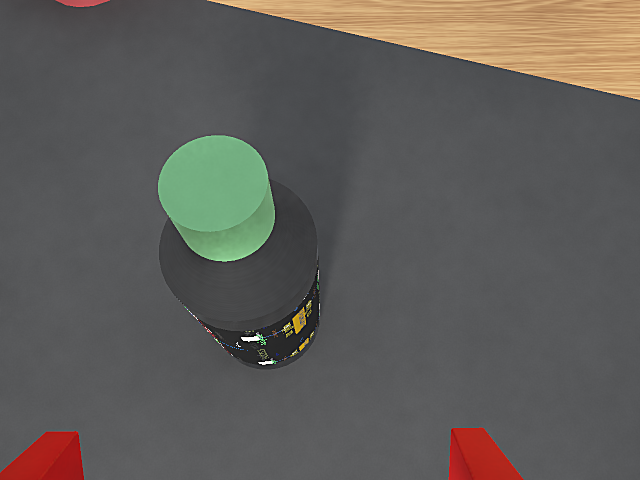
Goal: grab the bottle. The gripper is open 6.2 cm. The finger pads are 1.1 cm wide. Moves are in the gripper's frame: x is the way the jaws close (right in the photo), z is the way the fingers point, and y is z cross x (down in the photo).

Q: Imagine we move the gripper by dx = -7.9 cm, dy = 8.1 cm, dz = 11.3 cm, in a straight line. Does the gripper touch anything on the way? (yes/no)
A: no
